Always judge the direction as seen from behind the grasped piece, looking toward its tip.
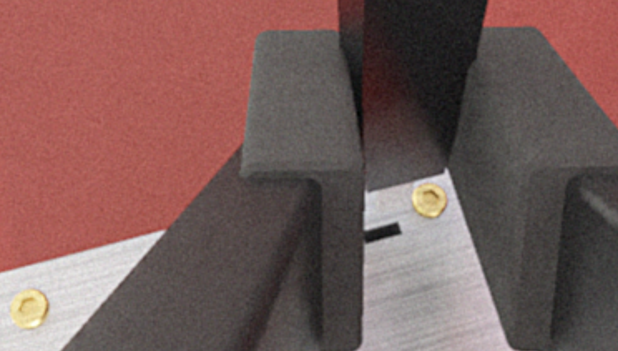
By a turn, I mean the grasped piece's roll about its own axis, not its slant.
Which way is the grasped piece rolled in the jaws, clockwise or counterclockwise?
counterclockwise
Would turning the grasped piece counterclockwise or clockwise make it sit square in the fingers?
clockwise
